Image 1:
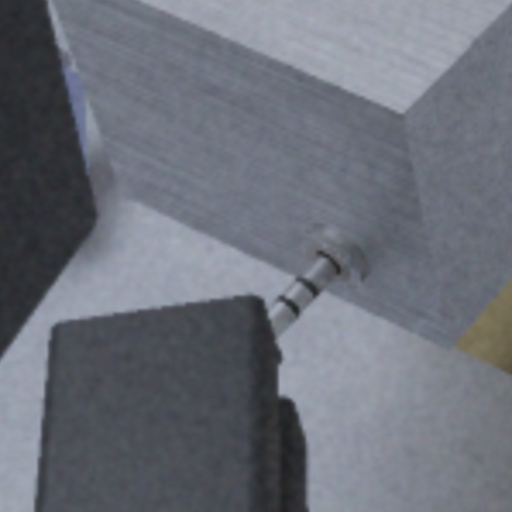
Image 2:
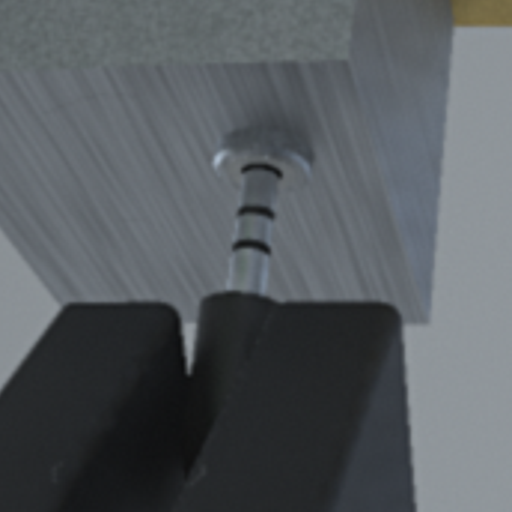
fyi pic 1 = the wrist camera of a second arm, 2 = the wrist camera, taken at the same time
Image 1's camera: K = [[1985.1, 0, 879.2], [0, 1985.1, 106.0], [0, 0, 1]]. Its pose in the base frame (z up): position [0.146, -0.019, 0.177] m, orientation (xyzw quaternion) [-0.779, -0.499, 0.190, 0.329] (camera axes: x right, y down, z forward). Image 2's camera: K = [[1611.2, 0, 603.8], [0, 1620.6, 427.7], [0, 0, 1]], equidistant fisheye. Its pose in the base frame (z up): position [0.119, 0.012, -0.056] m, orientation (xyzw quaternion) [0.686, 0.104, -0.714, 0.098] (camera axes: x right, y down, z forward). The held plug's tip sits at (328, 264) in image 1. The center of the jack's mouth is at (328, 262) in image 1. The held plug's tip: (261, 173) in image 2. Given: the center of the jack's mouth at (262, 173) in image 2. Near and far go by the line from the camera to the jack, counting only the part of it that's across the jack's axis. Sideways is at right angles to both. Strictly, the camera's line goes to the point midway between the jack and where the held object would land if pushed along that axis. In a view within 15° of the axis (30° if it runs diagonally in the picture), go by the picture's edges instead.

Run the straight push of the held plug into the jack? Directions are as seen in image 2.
Yes. It's lined up and straight, so slide it straight in.
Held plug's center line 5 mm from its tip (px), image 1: (303, 291)
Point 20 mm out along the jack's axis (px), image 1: (222, 374)
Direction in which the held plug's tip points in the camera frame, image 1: [0.46, -0.62, 0.63]
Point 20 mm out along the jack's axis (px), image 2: (236, 371)
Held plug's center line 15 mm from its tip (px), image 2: (242, 320)
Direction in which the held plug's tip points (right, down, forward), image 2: [0.03, -0.94, 0.35]
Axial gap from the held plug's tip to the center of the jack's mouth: 0.2 mm
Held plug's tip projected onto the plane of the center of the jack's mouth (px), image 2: (261, 172)
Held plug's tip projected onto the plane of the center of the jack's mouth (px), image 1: (329, 263)

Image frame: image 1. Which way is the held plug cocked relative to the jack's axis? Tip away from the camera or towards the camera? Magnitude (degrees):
0°

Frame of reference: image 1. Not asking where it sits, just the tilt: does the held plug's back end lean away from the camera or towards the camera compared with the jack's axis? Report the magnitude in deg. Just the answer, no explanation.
0°
